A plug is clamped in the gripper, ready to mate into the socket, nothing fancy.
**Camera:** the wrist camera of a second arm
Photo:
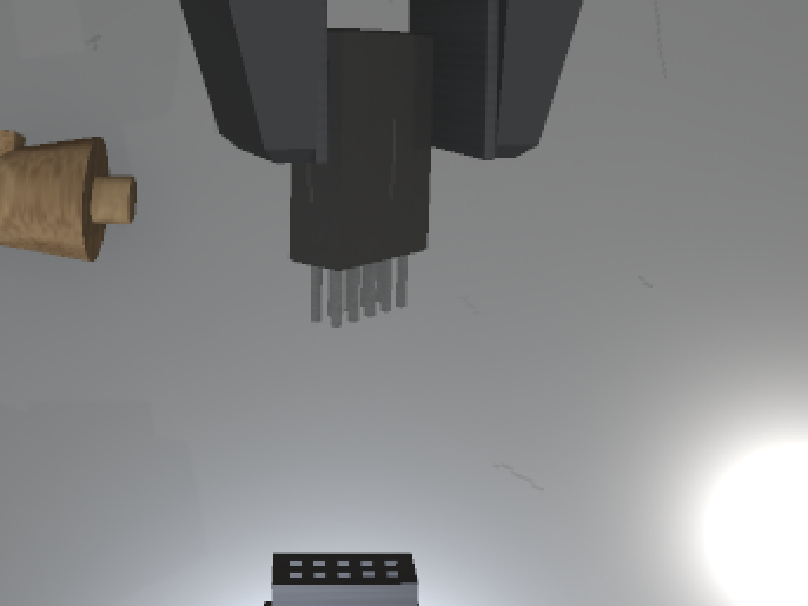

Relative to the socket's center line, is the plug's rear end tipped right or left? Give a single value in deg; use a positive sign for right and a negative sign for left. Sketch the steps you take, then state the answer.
Tip at (359, 313)
20 mm back along its center line: (364, 110)
If it were straight, that would be at (361, 110)
The difference has a component of 2.3 px right
At about 10.58 px/mm, that's 2.3 / 10.58 = 0.2 mm
Its rear end leans asin(0.2 / 20) = 1° that way, so its tip points left
Answer: 1

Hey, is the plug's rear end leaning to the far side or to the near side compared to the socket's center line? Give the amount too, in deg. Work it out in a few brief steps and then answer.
If it were straight, the plug would be seen about 79° from end-on
It's seen about 74° from end-on
Its rear end leans 79 - 74 = 5° to the near side, so its tip points to the far side
Answer: 5 degrees to the near side

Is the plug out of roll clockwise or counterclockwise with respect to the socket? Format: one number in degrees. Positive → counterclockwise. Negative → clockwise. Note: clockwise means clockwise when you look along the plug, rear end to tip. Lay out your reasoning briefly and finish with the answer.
Across its tip, its midline runs from (346, 310) to (372, 316)
Matched to the socket, that would run from (358, 308) to (360, 317)
So it's rolled about 48° counterclockwise
Answer: 48

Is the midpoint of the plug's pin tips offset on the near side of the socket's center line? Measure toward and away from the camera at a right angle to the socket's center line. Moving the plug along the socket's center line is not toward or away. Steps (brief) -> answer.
Tip at (359, 313), socket at (343, 568)
Gap along the axis ≈ 26.2 mm
Pushed straight in, it lands at (355, 553)
Its miss has a component of 15.3 px to the far side
Scale that way ≈ 4.17 px/mm
Offset = 15.3 / 4.17 = 3.7 mm
Answer: No

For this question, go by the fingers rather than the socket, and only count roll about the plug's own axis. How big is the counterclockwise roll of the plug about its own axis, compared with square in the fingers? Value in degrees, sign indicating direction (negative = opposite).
31

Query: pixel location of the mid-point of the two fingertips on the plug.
(372, 150)

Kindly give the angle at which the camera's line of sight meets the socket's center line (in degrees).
63

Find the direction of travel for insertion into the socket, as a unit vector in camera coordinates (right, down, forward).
[0.00, 0.94, 0.34]

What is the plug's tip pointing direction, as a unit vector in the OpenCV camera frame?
[-0.01, 0.91, 0.41]

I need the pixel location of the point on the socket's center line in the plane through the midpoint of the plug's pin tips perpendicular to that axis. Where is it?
(347, 320)
